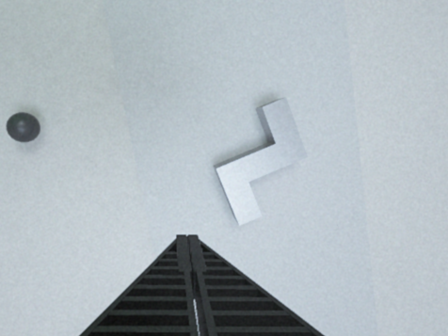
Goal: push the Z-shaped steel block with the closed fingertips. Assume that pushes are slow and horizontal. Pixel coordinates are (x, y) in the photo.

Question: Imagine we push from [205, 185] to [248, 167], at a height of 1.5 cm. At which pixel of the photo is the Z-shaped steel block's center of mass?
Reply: [258, 161]

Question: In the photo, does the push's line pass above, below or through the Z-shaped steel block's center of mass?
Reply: Through it

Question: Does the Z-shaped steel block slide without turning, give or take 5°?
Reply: Yes.
